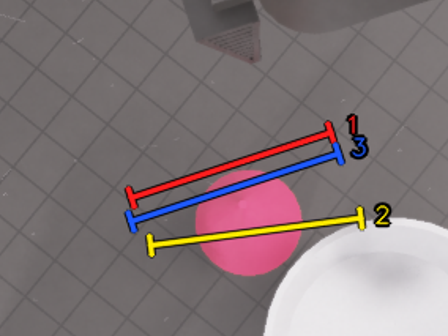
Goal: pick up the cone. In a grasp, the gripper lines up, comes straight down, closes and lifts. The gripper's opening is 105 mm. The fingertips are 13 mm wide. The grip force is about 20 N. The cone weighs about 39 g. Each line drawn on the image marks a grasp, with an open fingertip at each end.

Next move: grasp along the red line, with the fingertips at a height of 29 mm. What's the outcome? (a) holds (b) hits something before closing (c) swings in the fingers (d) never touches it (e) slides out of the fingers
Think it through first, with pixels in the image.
Open fingertips: [131, 197] and [330, 132]
Way in: clear.
Between the pads: nothing. They close 6 mm to the side of it.
Answer: d
